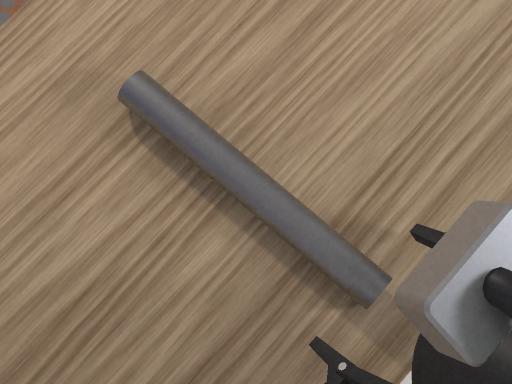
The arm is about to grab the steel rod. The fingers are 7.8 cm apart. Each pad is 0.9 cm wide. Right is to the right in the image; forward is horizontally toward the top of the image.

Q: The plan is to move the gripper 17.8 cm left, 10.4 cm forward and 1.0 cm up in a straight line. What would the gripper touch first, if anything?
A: The steel rod
